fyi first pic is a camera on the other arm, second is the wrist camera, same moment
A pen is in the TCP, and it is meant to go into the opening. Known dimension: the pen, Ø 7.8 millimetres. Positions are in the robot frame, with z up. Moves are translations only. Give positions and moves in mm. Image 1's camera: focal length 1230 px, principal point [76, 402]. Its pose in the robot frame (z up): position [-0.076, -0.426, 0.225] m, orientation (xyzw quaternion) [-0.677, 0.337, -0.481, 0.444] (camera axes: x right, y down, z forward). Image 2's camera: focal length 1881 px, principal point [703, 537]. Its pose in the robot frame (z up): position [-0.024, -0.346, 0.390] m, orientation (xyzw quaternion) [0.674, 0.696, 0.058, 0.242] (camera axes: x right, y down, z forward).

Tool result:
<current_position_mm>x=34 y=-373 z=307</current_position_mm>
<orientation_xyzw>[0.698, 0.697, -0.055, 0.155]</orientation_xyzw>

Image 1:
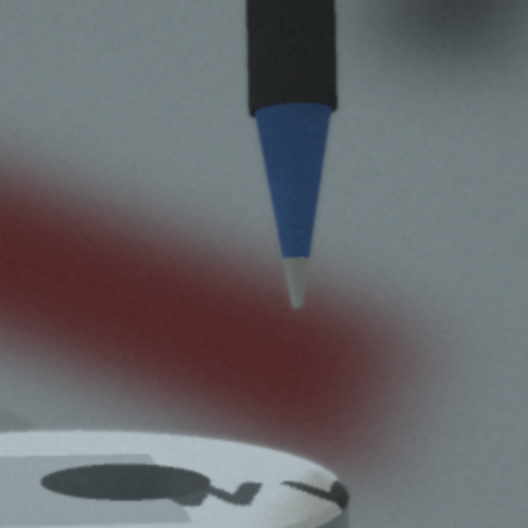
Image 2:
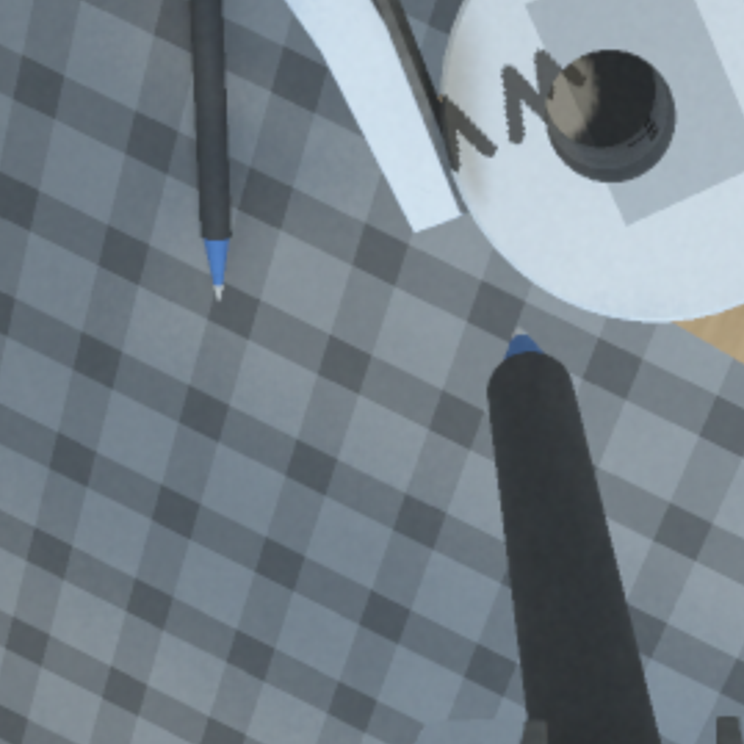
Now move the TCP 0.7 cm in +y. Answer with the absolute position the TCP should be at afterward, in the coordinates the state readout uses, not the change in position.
x=34 y=-366 z=307
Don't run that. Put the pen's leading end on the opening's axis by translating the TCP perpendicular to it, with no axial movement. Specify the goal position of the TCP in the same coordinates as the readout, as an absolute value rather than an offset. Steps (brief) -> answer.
Now at x=34 y=-373 z=307
Move by x=-19 y=9 z=-6
x: 34 - 19 = 15
y: -373 + 9 = -364
z: 307 - 6 = 301
So: x=15 y=-364 z=301
